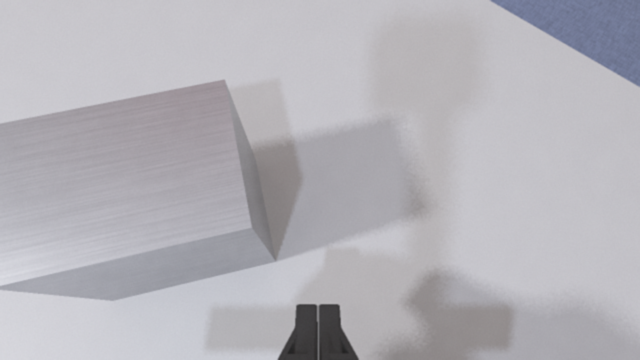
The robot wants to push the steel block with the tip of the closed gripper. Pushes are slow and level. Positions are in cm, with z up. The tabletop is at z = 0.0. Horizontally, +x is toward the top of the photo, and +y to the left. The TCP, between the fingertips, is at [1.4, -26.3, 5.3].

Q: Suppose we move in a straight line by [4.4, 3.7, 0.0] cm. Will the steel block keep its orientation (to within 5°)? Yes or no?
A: No

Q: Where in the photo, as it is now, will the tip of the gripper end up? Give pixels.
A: [226, 204]

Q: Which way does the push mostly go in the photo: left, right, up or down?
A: up

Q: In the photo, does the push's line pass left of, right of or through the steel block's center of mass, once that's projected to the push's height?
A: Right of it
